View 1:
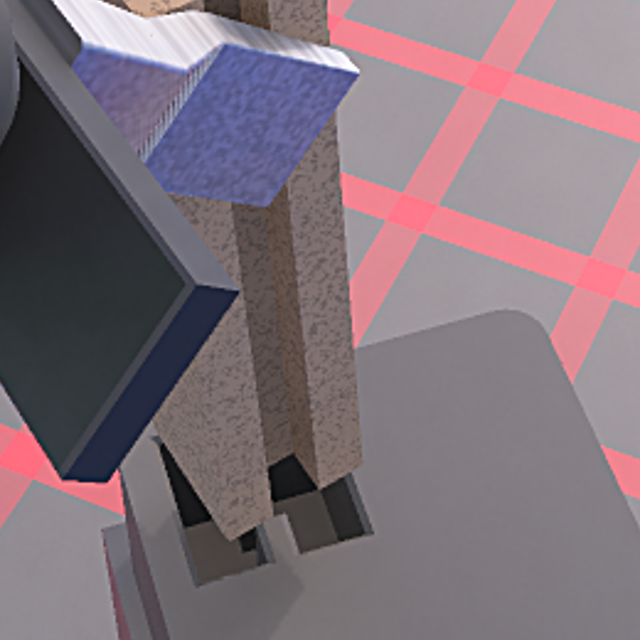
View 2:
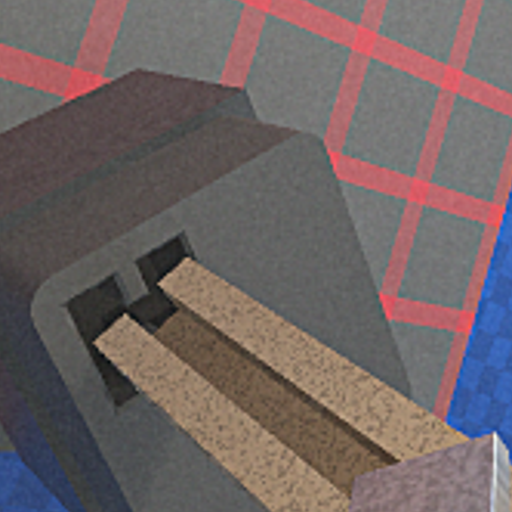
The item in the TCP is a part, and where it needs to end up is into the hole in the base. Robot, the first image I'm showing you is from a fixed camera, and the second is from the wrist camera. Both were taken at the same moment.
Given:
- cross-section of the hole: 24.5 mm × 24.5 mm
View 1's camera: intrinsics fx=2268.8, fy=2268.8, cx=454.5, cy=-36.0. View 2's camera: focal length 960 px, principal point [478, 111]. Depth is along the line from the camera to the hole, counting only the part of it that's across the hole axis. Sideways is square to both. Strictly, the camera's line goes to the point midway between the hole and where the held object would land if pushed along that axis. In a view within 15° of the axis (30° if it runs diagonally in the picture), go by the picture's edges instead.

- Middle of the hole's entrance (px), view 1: [260, 485]
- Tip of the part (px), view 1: [257, 446]
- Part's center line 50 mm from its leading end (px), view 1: [228, 236]
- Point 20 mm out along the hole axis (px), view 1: [254, 403]
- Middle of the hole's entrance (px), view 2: [151, 322]
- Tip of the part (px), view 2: [174, 336]
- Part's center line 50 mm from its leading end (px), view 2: [318, 451]
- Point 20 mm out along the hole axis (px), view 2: [199, 352]
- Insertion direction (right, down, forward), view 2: [-0.69, -0.11, 0.72]
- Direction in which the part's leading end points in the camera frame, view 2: [-0.67, -0.18, 0.73]
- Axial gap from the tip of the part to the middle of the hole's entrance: 9.8 mm
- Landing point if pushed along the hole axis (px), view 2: [151, 322]
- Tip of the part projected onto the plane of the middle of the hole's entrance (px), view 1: [260, 485]

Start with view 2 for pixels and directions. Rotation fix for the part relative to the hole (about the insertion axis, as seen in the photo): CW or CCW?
CW

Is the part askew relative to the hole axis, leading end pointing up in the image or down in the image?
Up

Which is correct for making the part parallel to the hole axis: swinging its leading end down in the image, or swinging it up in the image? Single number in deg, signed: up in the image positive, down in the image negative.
-4
